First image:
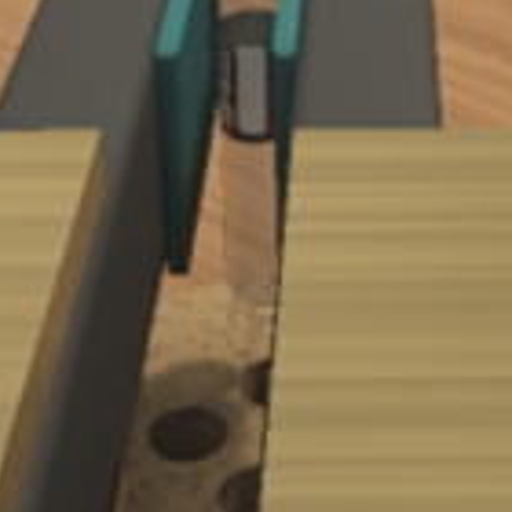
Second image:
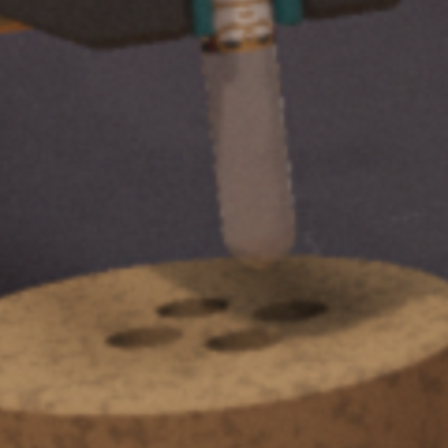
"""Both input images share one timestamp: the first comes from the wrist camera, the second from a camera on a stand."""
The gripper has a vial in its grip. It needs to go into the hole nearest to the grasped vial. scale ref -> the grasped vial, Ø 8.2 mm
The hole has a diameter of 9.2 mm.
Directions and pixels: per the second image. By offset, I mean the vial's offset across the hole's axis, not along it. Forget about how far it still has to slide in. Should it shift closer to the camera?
No
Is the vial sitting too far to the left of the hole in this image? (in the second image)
No
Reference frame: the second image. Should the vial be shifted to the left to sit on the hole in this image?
Yes
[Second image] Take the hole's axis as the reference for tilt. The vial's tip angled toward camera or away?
toward
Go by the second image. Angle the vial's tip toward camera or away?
away
